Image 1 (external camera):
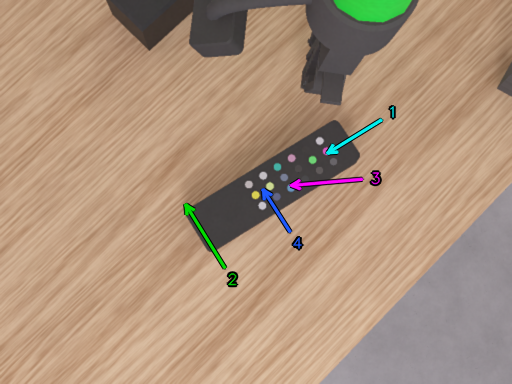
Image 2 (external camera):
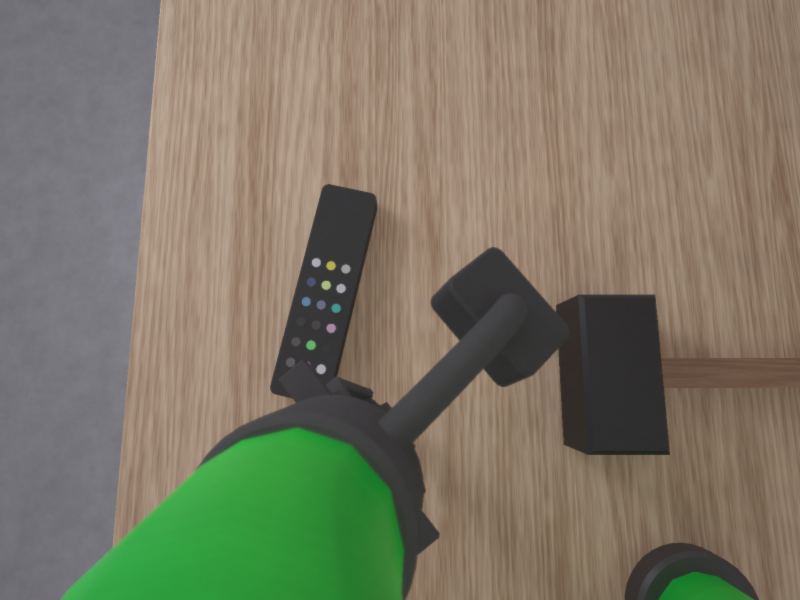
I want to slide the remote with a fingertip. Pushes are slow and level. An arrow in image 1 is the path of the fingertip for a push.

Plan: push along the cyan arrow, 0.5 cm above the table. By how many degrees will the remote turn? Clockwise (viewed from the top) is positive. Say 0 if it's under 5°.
0
